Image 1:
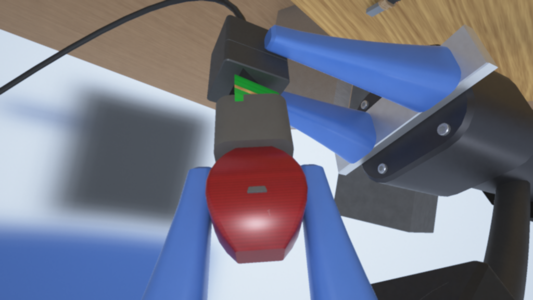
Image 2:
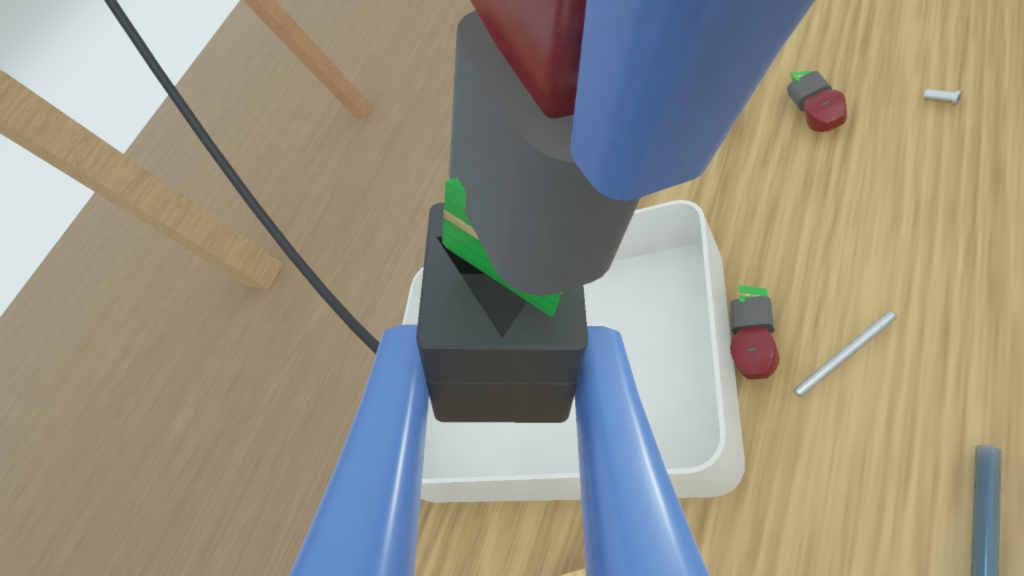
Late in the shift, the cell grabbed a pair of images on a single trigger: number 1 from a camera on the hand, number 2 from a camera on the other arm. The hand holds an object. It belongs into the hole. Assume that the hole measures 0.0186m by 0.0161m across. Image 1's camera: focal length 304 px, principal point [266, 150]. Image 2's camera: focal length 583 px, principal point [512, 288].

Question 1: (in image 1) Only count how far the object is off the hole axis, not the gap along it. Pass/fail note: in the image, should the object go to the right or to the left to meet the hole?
To the left
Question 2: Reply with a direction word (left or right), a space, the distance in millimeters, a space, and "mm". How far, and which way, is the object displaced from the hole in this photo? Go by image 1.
right 1 mm
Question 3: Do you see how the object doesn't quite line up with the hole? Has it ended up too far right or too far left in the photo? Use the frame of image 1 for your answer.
It's ended up too far right.
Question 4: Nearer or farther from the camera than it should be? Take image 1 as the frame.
nearer
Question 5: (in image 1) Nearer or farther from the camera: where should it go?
farther
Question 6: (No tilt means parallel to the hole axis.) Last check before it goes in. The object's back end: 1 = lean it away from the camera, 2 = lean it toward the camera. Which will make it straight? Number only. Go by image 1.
1
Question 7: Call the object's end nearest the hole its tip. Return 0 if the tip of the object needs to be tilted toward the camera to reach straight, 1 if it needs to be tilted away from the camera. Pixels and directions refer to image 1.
0
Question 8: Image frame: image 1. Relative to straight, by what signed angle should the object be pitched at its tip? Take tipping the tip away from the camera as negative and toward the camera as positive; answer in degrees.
+6°
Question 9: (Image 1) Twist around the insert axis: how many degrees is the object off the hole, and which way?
25°, counterclockwise
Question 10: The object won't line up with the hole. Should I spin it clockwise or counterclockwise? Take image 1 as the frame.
Spin it 25° clockwise.
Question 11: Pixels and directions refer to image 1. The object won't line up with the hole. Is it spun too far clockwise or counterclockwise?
It's spun 25° too far counterclockwise.
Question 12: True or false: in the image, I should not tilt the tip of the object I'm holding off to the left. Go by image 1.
True
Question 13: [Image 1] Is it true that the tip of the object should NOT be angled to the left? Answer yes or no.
yes
